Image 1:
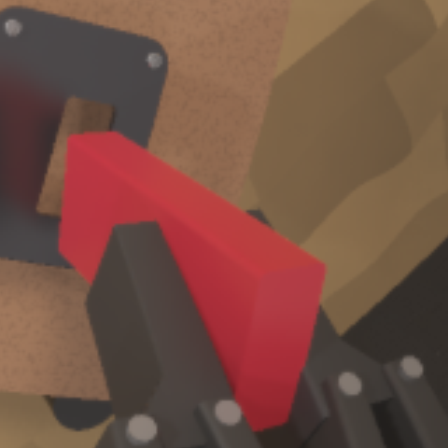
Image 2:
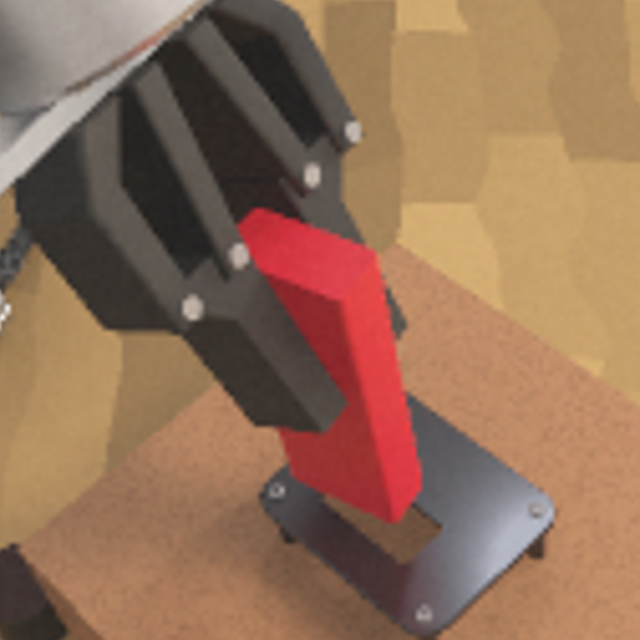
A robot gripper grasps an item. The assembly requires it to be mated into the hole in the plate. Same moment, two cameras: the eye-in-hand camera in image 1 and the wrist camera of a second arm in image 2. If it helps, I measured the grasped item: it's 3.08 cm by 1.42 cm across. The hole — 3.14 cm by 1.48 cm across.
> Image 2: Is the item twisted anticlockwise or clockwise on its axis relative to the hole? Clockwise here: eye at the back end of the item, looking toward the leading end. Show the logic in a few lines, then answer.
Across its leading end, its midline runs from (342, 501) to (372, 458)
Matched to the hole, that would run from (336, 498) to (377, 461)
So it's rolled about 13° anticlockwise
=> anticlockwise

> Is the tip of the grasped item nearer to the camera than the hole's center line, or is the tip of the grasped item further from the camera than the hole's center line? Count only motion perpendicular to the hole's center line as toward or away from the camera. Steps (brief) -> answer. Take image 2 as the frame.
Image 2: leading end at (357, 479), hole at (380, 511)
Image 1: leading end at (89, 193), hole at (77, 160)
Let g be the gap along the axis, d the offset away from image 2's camera, and s the offset to the right in image 2
s ≈ -4.0 mm
In image 2 it looks 8.8 mm out along the axis: 0.55 g + 0.83 d + 0.01 s = 8.8
In image 1 it looks 4.7 mm across the axis (down is positive): 0.98 d - 0.2 s = 4.7
Solving: g = 10.1 mm, d = 4.0 mm
=> further
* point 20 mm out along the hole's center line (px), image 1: (107, 183)
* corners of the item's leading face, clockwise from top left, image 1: (67, 134), (119, 131), (108, 248), (58, 253)
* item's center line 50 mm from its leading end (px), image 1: (187, 275)
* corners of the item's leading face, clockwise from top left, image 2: (321, 435), (425, 481), (395, 526), (291, 477)
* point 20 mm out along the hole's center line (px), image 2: (371, 466)
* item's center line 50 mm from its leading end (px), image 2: (323, 353)
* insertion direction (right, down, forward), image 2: [0.01, 0.56, 0.83]
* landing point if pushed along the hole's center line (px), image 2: (362, 501)
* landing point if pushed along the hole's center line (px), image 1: (75, 181)
